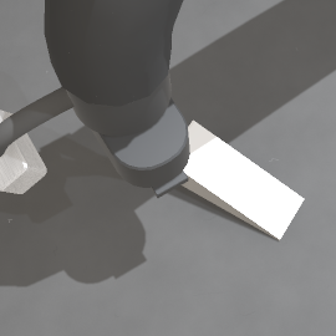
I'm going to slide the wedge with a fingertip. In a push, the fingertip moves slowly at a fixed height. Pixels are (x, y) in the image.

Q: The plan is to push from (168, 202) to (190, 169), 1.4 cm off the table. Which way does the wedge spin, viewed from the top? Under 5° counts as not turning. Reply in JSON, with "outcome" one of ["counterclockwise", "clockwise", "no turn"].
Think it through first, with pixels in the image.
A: In the image, it goes mostly up.
The center of mass is at (220, 174).
The push's line passes left of the center of mass.
Pushing up, left of the center of mass, turns it clockwise.
Answer: {"outcome": "clockwise"}
